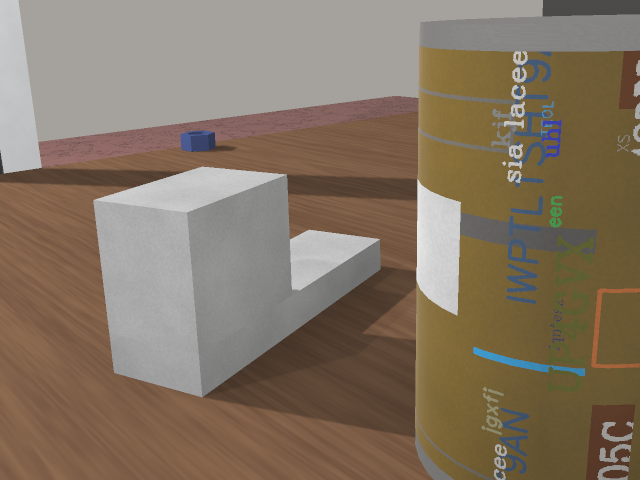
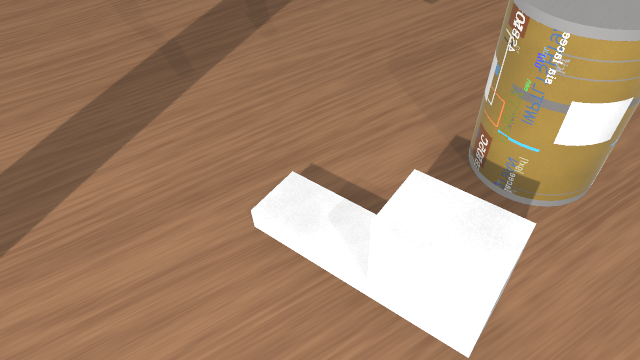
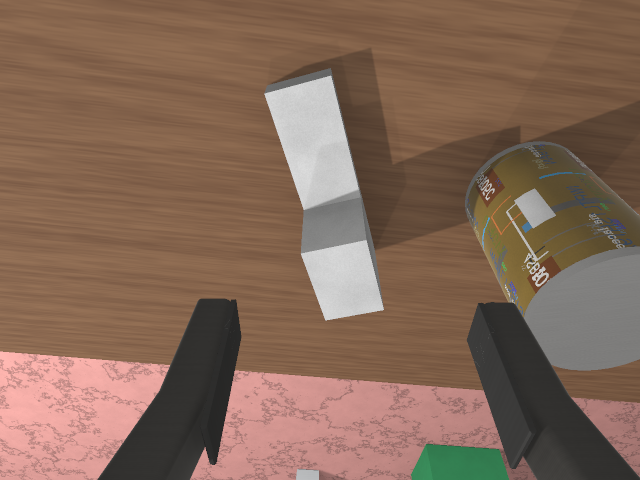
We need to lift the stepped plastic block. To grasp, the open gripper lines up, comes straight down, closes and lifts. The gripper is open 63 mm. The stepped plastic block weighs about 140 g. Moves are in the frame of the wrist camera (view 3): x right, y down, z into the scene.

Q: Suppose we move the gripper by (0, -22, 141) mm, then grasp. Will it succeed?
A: Yes

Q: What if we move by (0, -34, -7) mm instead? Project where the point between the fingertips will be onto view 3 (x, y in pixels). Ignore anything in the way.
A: (357, 189)

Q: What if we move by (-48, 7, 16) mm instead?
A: (195, 332)

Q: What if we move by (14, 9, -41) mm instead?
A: (455, 415)

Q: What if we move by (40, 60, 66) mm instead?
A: (436, 434)

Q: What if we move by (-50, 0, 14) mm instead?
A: (186, 311)

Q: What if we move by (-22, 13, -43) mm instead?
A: (248, 443)

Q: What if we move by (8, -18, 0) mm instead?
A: (386, 252)
